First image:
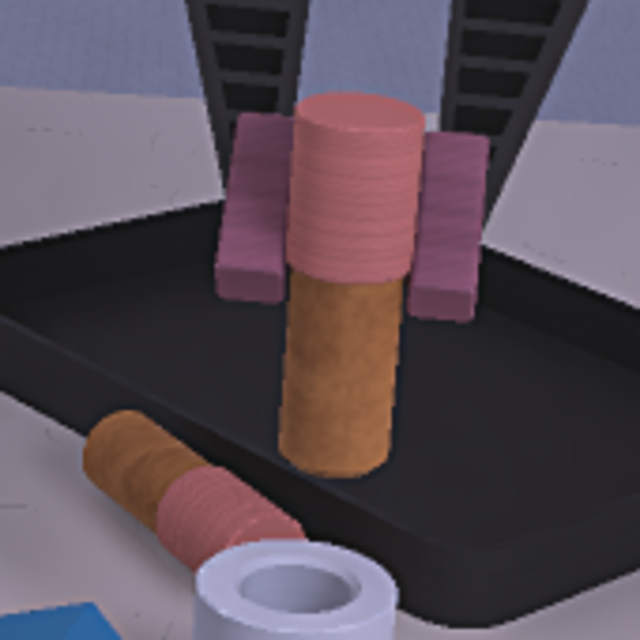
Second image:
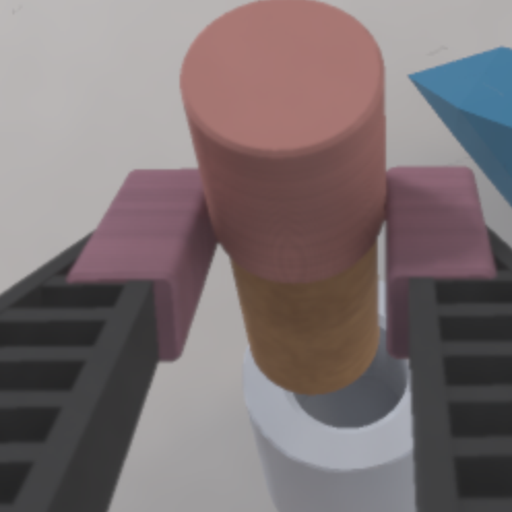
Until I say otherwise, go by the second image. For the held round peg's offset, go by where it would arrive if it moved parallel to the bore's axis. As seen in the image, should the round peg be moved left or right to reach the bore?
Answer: Right

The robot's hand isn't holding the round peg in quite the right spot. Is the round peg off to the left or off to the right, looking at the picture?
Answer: It's off to the left.

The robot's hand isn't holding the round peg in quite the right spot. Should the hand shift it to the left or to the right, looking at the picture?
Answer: It should shift it to the right.

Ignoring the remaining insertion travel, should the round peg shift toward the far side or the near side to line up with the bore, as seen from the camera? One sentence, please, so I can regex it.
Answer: It should shift toward the far side.
